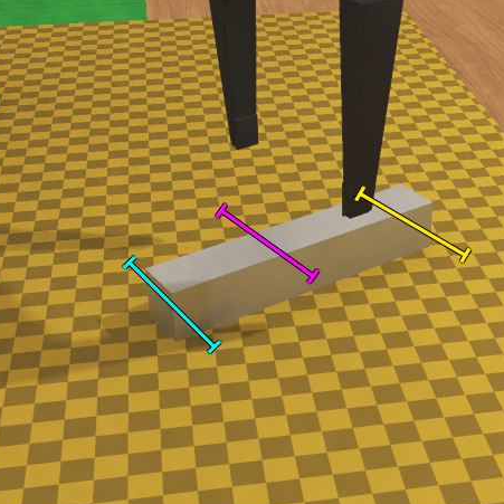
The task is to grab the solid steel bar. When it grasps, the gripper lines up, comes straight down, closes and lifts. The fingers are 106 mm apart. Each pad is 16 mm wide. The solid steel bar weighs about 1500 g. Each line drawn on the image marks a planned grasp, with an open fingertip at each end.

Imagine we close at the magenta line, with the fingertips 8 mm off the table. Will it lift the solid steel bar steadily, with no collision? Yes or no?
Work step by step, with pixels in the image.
Open fingertips: [221, 210] and [313, 276]
Way in: a finger hits the solid steel bar at [302, 245].
Answer: No
